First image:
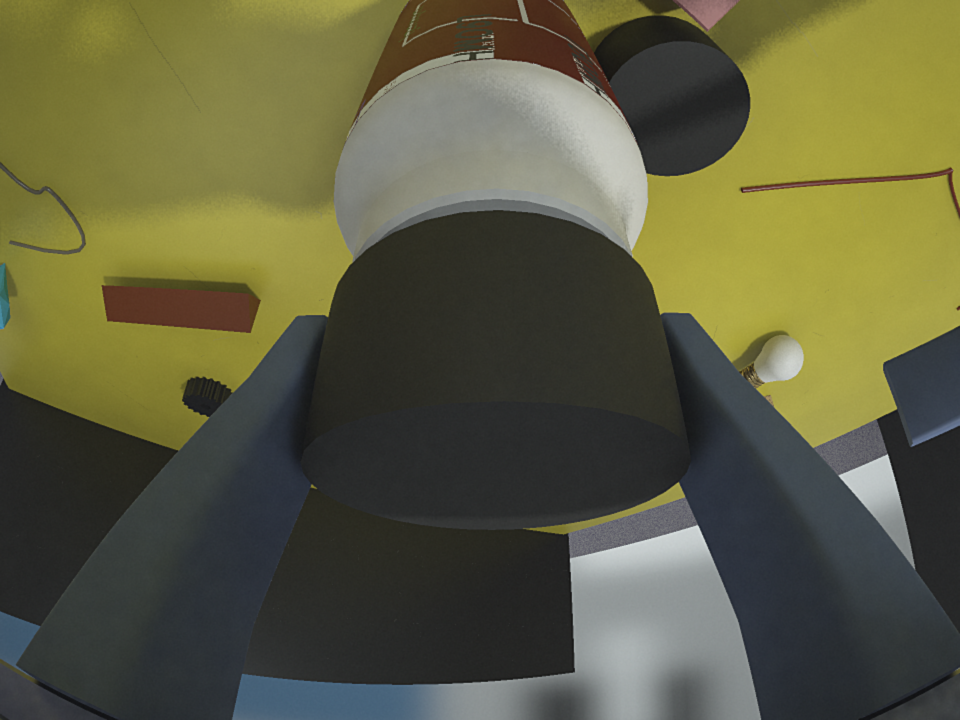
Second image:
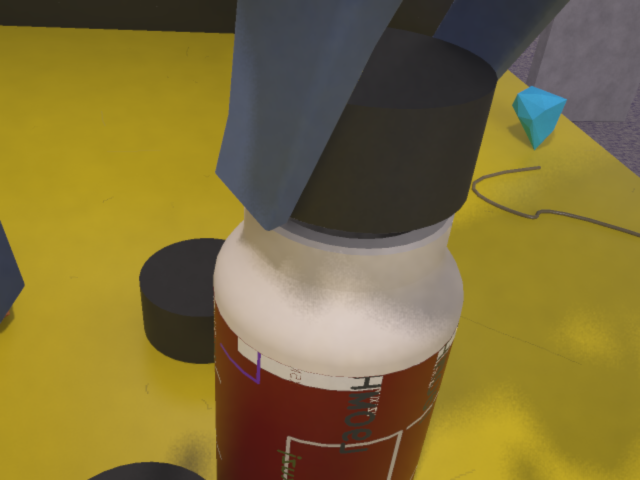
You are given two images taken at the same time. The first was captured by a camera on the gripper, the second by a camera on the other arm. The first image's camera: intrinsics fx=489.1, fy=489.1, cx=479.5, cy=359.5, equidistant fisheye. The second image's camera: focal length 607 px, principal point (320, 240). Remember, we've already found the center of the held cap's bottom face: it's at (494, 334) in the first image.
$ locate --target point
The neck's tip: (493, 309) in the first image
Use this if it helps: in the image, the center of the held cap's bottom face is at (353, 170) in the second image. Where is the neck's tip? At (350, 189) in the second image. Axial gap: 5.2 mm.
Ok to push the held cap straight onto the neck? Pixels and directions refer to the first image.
Yes. It's lined up and straight, so slide it straight on.
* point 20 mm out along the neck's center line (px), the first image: (496, 416)
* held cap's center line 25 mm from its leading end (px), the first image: (496, 483)
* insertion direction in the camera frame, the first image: [0.00, -0.84, 0.54]
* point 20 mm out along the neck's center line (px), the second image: (361, 109)
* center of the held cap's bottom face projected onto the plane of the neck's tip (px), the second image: (350, 189)
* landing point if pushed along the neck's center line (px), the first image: (493, 309)
